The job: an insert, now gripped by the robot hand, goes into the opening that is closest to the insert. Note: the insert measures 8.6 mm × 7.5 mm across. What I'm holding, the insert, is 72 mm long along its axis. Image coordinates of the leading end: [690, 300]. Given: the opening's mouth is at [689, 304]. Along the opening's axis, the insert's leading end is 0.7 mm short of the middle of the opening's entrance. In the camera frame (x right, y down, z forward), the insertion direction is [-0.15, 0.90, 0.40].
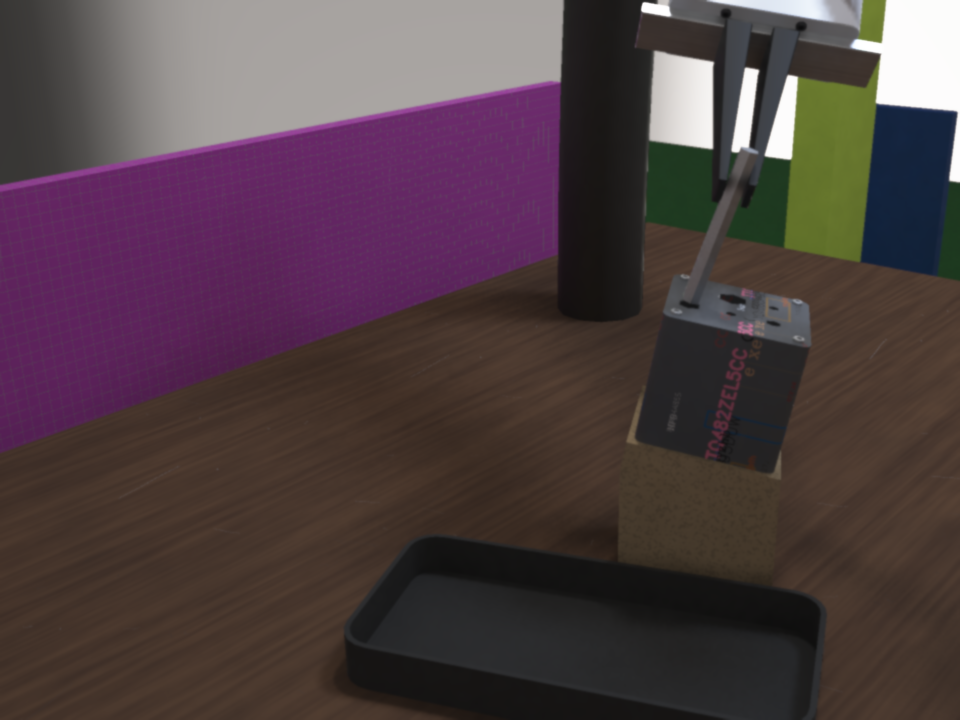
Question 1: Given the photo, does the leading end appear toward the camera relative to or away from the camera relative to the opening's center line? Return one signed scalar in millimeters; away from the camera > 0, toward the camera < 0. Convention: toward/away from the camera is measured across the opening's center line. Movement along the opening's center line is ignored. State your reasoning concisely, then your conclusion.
Leading end at [690, 300], opening at [689, 304]
Gap along the axis ≈ 0.7 mm
Pushed straight in, it lands at [689, 301]
Its miss has a component of 3.2 px away from the camera
Scale that way ≈ 0.73 px/mm
Offset = 3.2 / 0.73 = 4.4 mm
Answer: 4.4
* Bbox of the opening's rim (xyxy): [679, 300, 699, 308]
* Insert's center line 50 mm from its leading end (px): [730, 197]
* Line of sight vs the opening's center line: 71 degrees
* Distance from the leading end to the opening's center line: 4.4 mm
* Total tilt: 8 degrees
